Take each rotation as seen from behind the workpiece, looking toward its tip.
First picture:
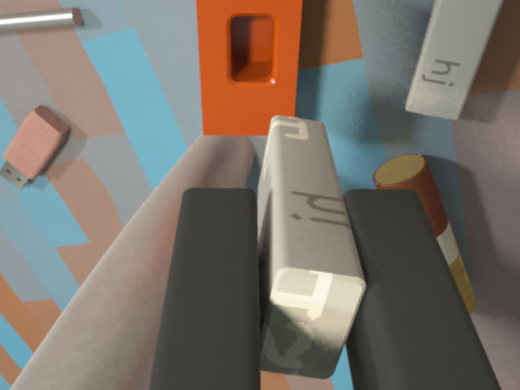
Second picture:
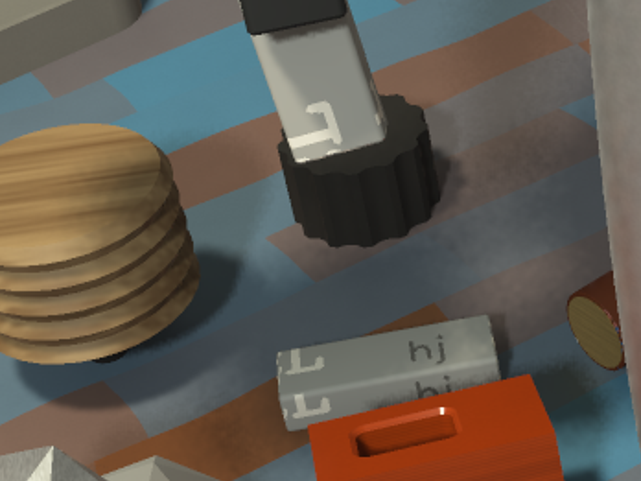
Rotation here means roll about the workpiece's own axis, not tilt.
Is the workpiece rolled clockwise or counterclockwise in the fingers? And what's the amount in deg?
Clockwise, 9 degrees
